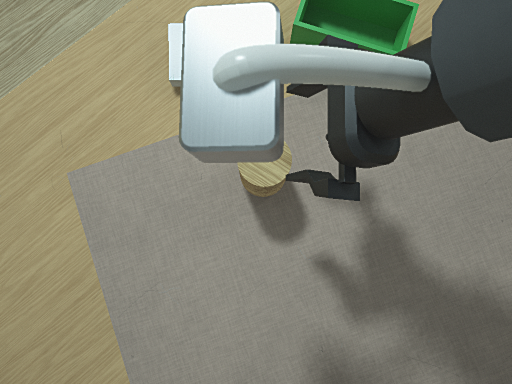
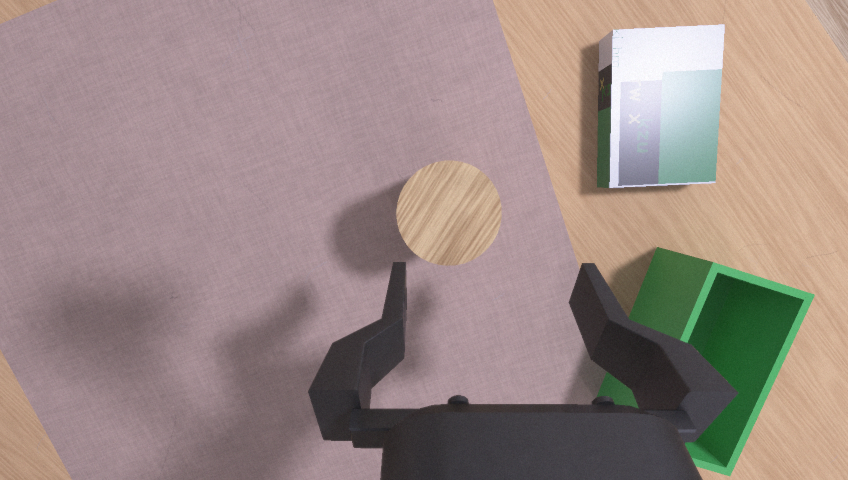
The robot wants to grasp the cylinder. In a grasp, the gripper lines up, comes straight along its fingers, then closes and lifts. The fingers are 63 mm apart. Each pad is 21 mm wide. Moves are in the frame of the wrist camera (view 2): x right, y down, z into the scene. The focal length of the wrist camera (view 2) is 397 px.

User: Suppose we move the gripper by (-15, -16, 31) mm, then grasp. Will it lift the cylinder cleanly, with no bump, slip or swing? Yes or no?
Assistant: Yes
